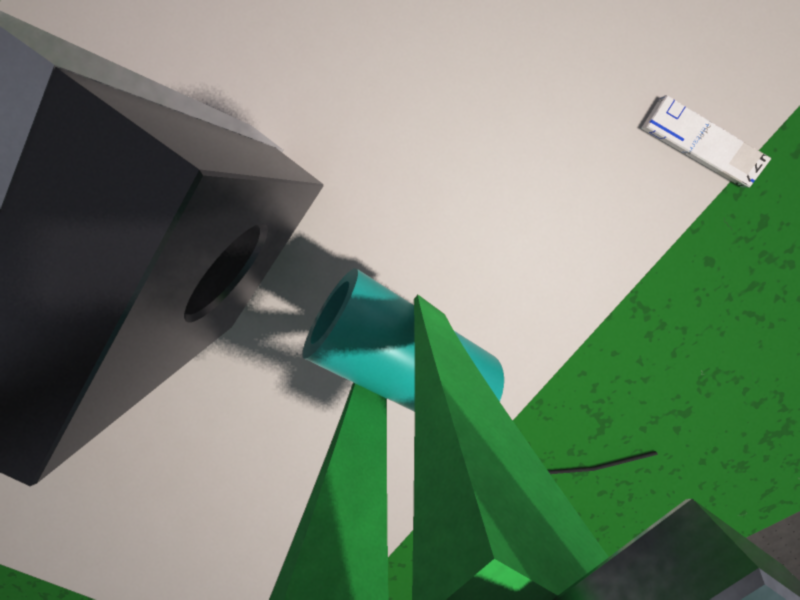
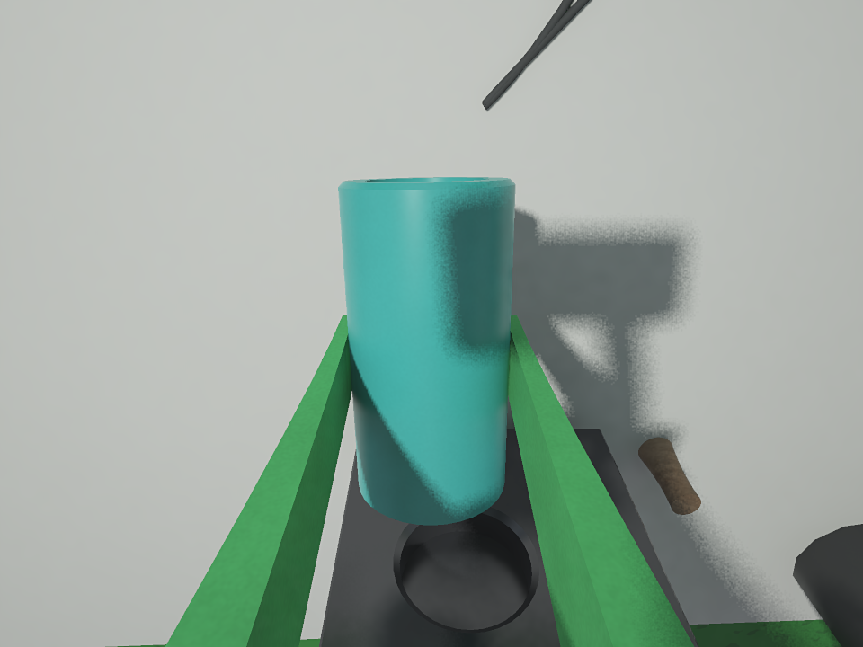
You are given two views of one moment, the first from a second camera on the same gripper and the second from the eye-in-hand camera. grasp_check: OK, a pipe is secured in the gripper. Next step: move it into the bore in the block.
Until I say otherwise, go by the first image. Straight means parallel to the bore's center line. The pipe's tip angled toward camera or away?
toward

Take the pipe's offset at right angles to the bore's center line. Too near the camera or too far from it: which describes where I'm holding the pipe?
Too near the camera.

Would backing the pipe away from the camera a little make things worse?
No

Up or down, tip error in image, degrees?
Down 5.2°

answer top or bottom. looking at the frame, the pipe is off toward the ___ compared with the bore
top

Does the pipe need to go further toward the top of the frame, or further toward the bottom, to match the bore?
Further toward the bottom
